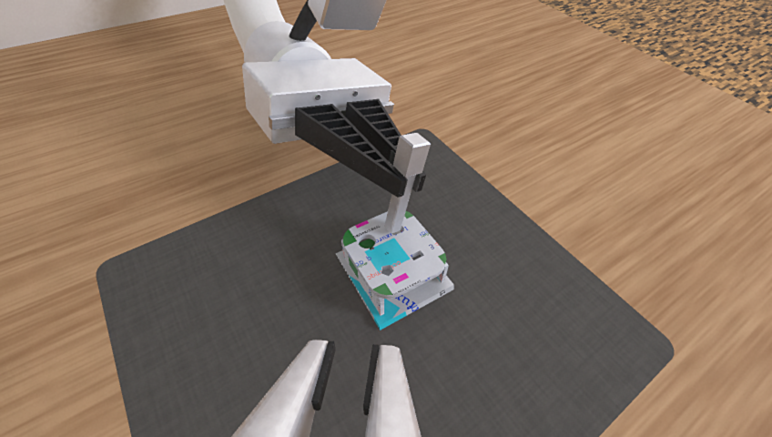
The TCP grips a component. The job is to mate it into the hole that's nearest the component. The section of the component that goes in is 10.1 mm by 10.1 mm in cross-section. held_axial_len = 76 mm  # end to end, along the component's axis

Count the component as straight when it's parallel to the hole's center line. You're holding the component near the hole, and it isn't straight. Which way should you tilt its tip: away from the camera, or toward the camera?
away
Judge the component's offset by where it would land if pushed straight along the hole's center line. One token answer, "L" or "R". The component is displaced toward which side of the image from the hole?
L
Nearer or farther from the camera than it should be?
nearer
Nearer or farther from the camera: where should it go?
farther
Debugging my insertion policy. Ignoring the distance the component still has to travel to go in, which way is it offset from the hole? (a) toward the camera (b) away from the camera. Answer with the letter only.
a
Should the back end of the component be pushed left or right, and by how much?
Left, 9°
